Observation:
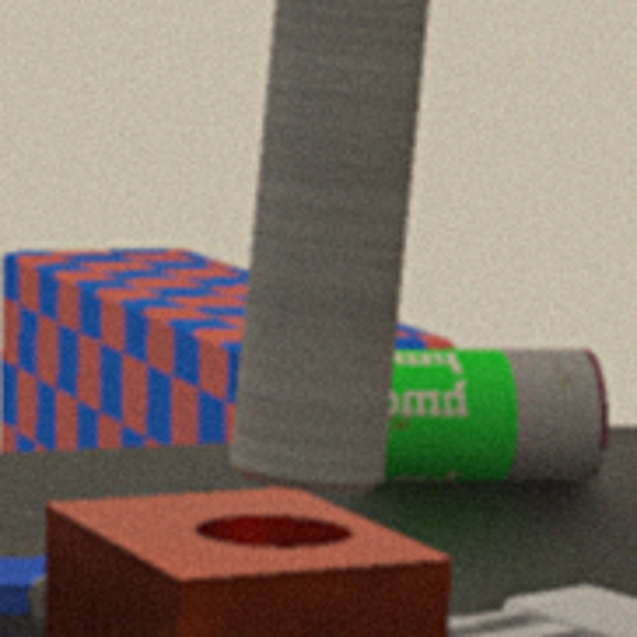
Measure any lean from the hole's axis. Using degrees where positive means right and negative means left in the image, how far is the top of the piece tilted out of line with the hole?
4.0°
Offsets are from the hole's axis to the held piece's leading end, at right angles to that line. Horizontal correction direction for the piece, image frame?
left
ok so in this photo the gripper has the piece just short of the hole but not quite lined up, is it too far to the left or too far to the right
too far to the right
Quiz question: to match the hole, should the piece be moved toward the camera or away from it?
Away from it
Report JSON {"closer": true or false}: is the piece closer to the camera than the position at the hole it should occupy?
{"closer": true}
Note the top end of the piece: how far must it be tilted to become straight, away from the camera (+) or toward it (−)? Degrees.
-2.1°
